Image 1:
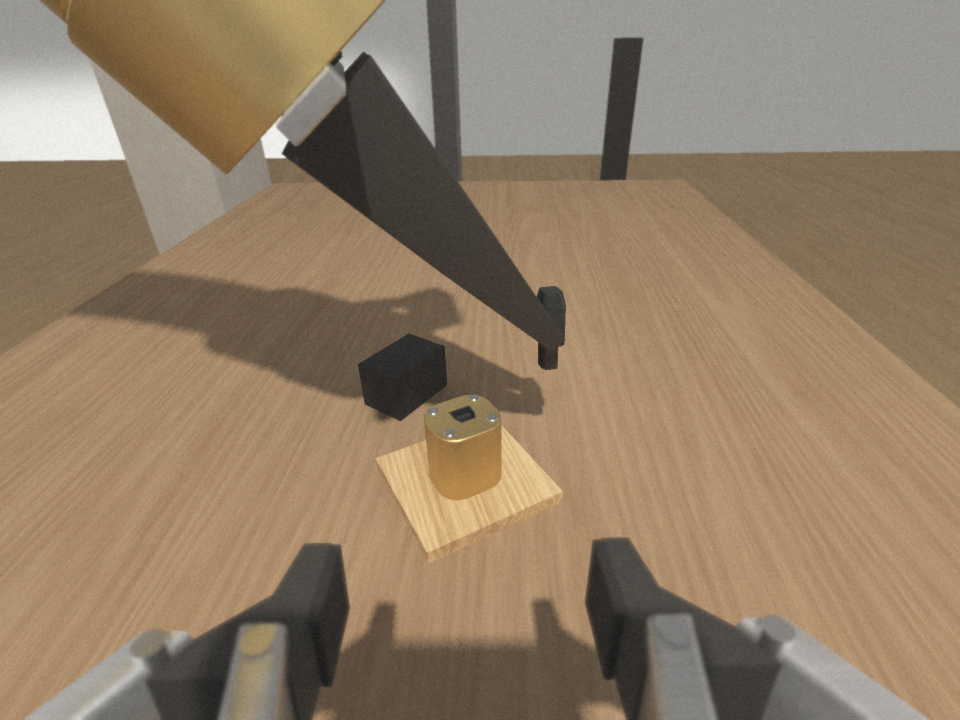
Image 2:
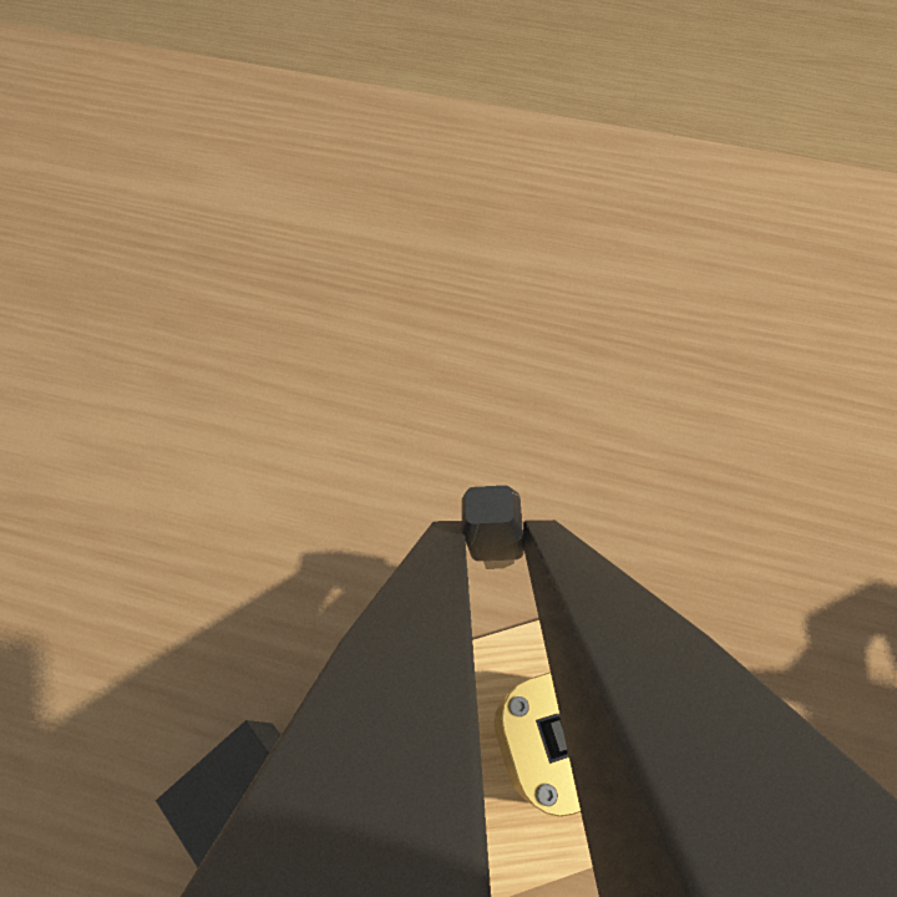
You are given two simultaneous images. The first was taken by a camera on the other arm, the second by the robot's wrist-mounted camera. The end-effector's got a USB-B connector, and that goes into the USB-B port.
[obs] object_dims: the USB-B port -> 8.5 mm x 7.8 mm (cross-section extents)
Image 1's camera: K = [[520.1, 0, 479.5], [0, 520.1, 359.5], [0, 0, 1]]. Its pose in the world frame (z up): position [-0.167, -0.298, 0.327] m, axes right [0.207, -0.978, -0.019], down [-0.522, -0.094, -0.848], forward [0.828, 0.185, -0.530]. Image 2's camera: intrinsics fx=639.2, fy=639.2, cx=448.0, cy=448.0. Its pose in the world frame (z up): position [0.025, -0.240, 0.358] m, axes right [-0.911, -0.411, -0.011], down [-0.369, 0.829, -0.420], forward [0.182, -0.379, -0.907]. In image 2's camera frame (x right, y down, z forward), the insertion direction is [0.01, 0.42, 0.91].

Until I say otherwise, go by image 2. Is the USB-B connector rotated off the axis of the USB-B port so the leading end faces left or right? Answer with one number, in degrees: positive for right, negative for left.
6.9
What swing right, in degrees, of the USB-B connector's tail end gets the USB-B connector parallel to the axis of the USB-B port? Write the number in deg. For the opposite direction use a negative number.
6.9
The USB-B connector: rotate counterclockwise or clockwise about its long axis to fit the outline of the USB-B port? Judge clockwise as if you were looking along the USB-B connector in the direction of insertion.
counterclockwise
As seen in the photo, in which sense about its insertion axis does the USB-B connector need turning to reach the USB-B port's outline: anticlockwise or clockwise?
anticlockwise
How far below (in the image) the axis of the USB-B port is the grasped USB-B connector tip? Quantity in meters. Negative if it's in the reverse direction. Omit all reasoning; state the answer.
-0.0423
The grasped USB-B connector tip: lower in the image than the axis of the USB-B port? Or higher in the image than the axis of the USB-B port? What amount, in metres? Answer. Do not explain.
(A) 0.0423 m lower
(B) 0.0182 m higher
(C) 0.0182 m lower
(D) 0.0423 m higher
D
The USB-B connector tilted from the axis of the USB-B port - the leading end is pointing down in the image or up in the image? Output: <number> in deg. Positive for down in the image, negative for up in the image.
0.6
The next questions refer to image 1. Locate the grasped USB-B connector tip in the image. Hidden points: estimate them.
(548, 366)
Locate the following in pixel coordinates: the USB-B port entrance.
(463, 414)
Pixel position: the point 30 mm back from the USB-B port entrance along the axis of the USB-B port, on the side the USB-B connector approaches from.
(461, 354)
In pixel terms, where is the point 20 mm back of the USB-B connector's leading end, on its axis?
(549, 325)
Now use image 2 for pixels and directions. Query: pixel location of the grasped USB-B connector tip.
(499, 553)
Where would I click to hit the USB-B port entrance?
(560, 735)
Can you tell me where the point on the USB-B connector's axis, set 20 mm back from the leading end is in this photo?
(494, 529)
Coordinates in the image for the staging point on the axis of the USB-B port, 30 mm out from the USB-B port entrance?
(582, 733)
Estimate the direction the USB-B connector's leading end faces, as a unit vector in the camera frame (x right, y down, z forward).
[0.13, 0.43, 0.90]
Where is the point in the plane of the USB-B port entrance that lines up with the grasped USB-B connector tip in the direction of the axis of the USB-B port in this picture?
(497, 562)
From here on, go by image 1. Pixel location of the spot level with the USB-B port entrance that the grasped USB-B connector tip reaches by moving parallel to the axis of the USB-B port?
(547, 383)
